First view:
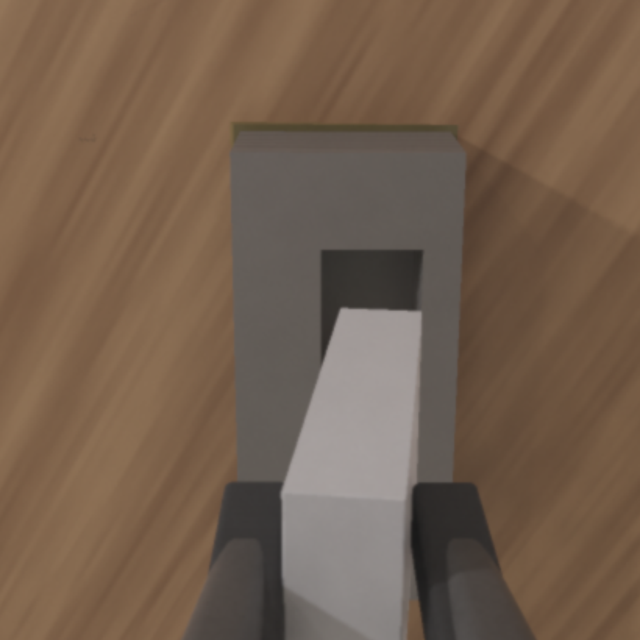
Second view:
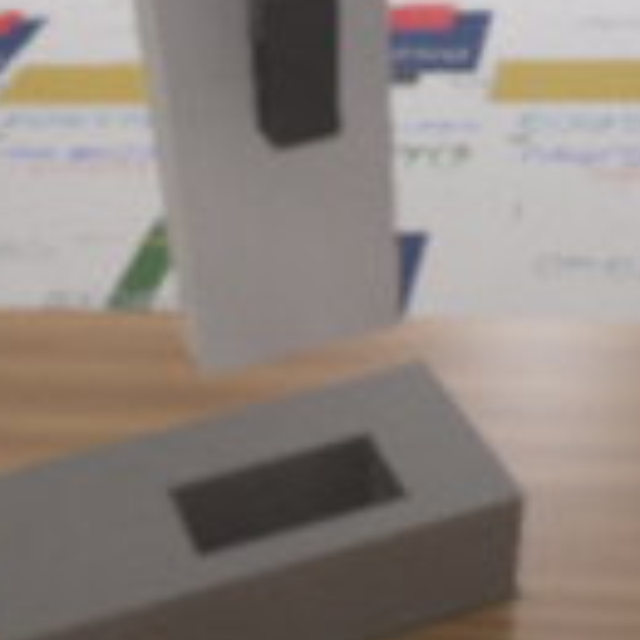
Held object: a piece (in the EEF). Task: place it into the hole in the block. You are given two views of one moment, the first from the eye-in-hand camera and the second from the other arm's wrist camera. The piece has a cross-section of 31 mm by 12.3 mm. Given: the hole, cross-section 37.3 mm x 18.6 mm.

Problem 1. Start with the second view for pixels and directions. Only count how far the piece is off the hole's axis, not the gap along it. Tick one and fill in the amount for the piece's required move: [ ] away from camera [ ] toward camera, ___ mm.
Toward camera, 0.7 mm

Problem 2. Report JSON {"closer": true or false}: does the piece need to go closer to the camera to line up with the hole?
{"closer": true}

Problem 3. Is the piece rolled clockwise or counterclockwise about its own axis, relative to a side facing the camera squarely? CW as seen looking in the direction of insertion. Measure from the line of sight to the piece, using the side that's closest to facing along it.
Counterclockwise

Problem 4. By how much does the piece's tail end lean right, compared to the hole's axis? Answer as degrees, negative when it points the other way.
-2

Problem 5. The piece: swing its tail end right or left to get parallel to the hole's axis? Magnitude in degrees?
Right, 2 degrees

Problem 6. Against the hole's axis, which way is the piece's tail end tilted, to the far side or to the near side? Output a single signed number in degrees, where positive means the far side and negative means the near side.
6

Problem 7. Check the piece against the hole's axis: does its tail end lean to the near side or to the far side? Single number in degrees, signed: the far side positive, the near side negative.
6

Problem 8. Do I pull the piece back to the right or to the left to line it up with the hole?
left

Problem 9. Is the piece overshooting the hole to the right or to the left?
right
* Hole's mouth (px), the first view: (370, 346)
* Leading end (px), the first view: (379, 403)
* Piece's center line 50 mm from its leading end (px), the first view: (349, 586)
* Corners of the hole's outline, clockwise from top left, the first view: (320, 249), (423, 250), (417, 438), (320, 438)
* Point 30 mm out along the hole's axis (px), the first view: (378, 414)
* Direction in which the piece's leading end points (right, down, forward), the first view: [0.12, -0.28, 0.95]
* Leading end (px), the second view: (290, 334)
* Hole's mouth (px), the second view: (286, 492)
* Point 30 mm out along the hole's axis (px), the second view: (276, 344)
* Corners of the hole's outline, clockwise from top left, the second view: (166, 488), (367, 432), (410, 497), (198, 557)
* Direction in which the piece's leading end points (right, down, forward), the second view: [0.11, 0.75, 0.65]
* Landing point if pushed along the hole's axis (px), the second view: (299, 489)
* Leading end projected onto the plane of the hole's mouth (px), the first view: (370, 334)

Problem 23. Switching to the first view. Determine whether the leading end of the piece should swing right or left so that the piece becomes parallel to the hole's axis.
Left

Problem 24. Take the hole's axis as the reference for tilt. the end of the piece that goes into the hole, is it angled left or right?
right
